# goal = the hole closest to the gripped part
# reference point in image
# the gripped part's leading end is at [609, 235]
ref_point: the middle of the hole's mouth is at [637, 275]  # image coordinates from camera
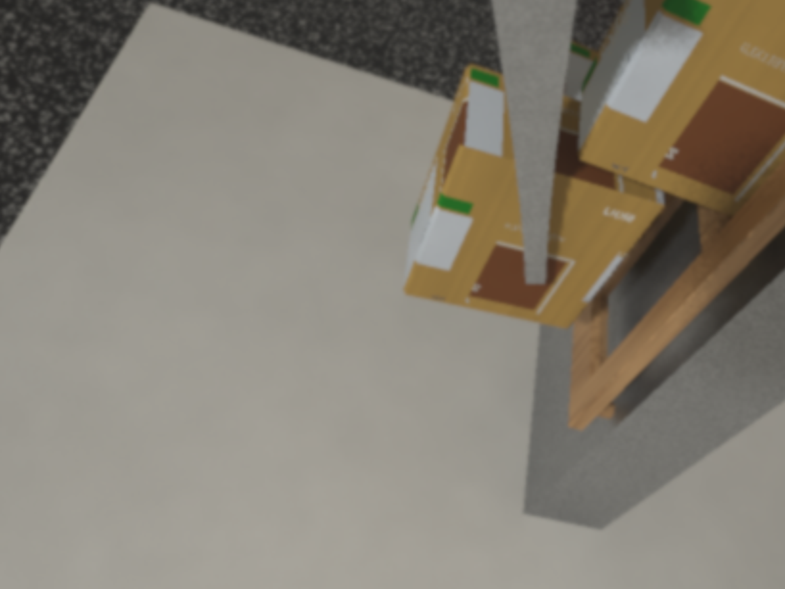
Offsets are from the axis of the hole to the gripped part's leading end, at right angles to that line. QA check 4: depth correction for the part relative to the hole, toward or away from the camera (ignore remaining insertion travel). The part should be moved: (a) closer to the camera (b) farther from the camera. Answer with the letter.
b
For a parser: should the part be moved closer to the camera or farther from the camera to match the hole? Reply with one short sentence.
It should be moved farther from the camera.
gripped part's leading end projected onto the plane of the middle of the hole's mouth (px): [654, 250]
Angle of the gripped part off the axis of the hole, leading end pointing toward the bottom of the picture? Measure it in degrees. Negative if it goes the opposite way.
-4
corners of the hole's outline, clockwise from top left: [688, 167], [696, 251], [592, 369], [594, 292]
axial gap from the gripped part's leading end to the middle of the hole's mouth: 12.4 mm
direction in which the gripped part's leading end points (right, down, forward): [0.92, 0.20, 0.34]
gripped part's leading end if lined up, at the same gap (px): [594, 261]
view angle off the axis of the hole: 69°
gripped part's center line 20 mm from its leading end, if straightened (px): [534, 209]
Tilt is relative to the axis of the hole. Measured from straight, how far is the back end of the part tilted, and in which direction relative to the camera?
4°, toward the camera
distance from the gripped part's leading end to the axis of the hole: 9.0 mm
